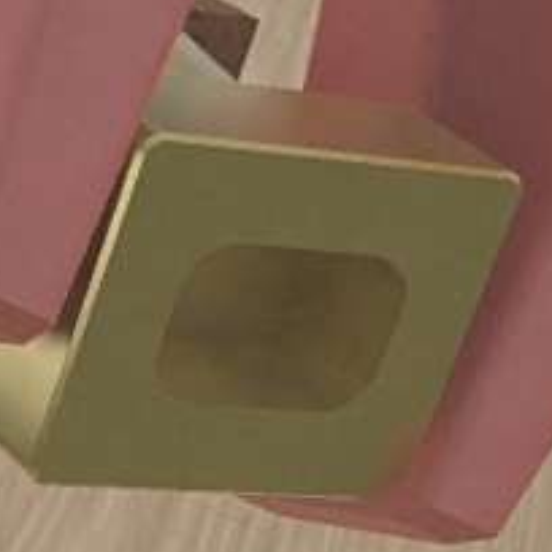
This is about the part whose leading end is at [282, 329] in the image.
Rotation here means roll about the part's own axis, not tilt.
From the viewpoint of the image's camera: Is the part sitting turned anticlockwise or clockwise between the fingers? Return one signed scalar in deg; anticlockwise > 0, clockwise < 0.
17.0

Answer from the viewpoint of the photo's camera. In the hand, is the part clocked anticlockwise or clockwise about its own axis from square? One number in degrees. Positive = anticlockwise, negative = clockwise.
17.0

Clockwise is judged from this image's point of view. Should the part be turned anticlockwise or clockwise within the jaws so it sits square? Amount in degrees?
clockwise, 17.0°

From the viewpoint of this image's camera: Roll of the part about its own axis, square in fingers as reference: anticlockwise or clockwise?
anticlockwise
